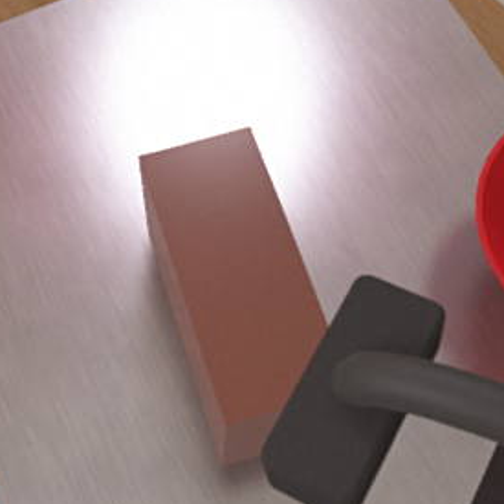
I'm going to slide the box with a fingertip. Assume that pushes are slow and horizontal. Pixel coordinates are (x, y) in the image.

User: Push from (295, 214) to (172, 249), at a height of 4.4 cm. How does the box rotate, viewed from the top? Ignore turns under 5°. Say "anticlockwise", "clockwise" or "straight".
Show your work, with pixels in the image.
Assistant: In the image, it goes mostly left.
The center of mass is at (236, 300).
The push's line passes above the center of mass.
Pushing left, above the center of mass, turns it counterclockwise.
Answer: anticlockwise
